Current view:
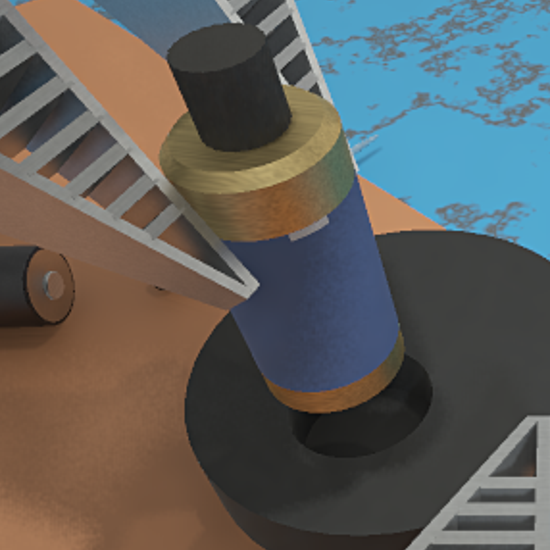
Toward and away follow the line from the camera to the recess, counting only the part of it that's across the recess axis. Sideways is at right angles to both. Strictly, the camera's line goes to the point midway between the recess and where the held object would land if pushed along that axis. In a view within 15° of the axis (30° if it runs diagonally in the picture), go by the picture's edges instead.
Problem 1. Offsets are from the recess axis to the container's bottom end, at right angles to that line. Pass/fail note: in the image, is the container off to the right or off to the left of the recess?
Off to the left

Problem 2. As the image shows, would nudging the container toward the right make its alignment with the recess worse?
No

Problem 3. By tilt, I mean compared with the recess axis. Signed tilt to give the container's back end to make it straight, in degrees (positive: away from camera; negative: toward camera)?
+2°

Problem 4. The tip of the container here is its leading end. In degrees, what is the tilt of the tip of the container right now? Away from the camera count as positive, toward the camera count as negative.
+2°

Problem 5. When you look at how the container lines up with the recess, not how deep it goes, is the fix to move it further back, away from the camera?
Yes

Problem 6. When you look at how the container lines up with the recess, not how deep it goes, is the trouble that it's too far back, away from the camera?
No

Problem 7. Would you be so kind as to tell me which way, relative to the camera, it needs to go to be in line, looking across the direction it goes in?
Away from the camera
